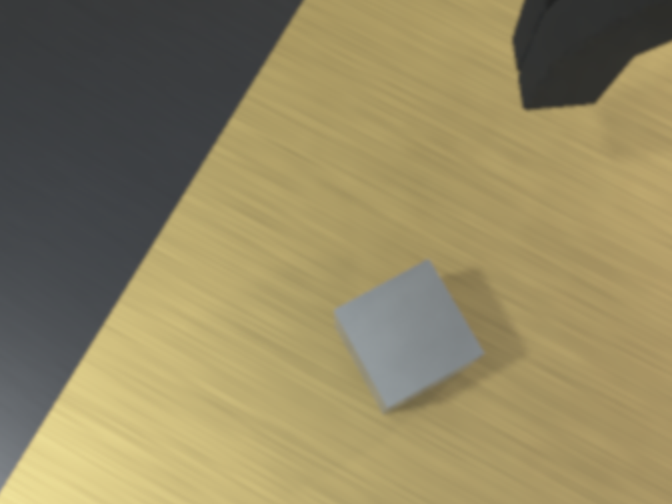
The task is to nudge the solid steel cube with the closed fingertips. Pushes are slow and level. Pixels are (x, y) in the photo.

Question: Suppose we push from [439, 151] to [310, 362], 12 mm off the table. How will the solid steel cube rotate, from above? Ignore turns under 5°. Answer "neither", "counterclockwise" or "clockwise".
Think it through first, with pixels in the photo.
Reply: In the photo, it goes mostly down.
The center of mass is at [405, 339].
The push's line passes left of the center of mass.
Pushing down, left of the center of mass, turns it counterclockwise.
Answer: counterclockwise
